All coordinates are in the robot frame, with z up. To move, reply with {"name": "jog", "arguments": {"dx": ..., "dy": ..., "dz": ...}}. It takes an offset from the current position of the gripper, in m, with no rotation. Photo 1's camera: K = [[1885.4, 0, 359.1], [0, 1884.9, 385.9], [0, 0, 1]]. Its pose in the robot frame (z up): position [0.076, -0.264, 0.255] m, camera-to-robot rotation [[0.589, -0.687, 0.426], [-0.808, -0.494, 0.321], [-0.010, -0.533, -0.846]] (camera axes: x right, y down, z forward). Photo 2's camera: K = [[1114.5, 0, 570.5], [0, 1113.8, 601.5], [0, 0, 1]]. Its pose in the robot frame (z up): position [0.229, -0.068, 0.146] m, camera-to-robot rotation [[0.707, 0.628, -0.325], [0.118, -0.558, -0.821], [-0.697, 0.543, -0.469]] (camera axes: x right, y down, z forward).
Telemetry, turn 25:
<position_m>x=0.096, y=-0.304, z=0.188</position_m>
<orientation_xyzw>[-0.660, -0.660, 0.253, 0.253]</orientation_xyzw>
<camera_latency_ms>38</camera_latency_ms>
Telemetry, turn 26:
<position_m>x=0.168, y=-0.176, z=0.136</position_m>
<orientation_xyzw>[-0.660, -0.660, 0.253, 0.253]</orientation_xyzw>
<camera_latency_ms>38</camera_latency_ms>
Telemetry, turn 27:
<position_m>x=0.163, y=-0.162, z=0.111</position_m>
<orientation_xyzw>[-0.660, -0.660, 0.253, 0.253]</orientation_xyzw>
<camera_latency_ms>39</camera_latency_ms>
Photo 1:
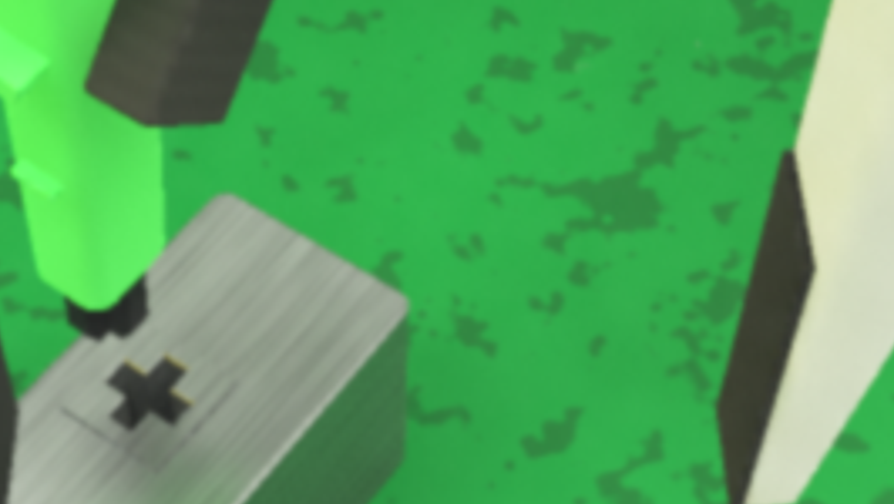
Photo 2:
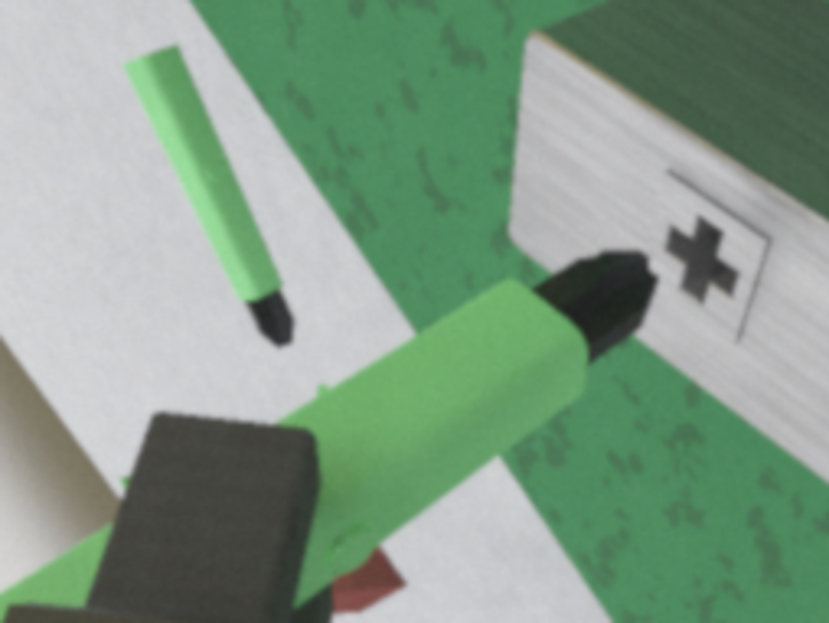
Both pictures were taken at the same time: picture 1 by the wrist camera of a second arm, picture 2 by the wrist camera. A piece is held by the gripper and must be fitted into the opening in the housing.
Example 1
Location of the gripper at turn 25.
x=0.096, y=-0.304, z=0.188

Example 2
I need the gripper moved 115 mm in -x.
{"name": "jog", "arguments": {"dx": -0.115, "dy": 0.000, "dz": 0.000}}

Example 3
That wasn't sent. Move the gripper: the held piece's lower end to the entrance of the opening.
{"name": "jog", "arguments": {"dx": 0.000, "dy": -0.005, "dz": -0.012}}
